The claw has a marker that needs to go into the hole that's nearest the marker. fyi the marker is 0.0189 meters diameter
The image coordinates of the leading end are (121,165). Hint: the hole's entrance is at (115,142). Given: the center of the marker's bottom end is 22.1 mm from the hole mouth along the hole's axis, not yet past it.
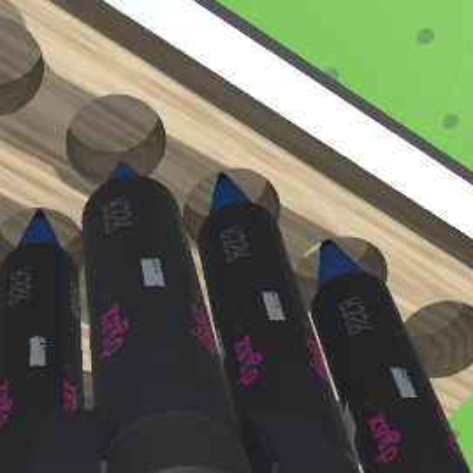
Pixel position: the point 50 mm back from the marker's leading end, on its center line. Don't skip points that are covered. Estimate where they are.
(136,253)
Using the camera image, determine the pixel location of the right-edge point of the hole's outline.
(166,136)
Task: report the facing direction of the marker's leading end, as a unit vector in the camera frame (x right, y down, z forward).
[-0.01, -0.47, 0.89]
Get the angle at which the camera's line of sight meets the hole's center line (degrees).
23°
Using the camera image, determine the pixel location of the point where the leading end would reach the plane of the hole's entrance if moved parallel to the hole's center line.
(117,125)
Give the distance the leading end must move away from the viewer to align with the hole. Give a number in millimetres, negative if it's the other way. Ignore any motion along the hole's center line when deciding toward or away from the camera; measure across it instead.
4
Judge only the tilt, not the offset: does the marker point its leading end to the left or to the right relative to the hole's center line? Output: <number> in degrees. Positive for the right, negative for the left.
-1
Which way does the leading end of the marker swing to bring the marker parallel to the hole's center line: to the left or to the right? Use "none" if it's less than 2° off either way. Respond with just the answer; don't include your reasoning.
none
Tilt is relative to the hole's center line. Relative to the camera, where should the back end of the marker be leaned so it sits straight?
Away from the camera
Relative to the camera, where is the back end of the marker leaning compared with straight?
Toward the camera
